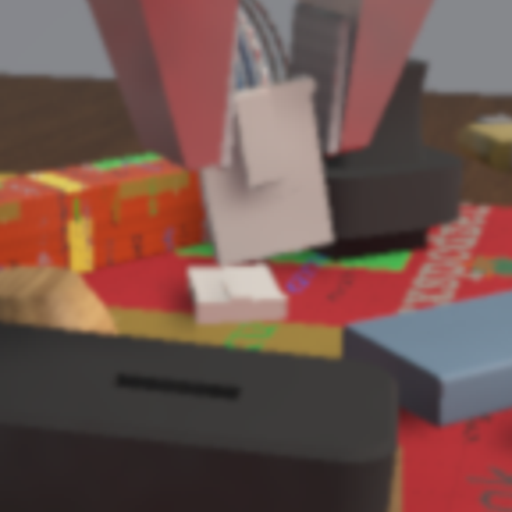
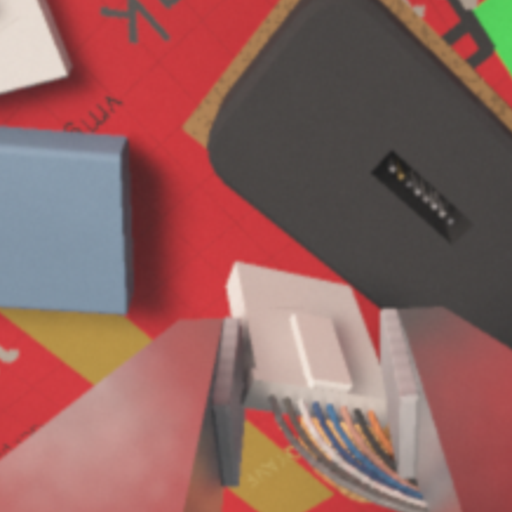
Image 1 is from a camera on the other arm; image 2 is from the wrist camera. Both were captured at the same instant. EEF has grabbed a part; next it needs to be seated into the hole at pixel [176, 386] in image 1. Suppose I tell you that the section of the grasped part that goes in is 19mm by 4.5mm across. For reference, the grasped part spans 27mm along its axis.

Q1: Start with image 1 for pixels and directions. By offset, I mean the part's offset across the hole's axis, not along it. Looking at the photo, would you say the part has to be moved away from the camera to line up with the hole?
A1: No

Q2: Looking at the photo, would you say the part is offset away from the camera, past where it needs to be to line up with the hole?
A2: Yes

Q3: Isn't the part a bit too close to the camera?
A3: No

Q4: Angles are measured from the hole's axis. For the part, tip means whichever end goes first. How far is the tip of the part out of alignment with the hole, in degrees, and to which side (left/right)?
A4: 14 degrees, right

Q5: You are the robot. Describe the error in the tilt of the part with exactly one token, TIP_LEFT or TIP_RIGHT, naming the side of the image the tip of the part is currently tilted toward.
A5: TIP_RIGHT

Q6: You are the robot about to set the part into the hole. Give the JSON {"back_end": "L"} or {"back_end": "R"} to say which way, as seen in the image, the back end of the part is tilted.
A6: {"back_end": "L"}

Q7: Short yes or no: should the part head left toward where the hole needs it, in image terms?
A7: Yes

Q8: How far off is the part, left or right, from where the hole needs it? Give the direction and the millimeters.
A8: 14 mm right

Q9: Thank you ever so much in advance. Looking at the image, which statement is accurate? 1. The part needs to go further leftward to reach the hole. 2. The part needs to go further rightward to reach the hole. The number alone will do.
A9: 1
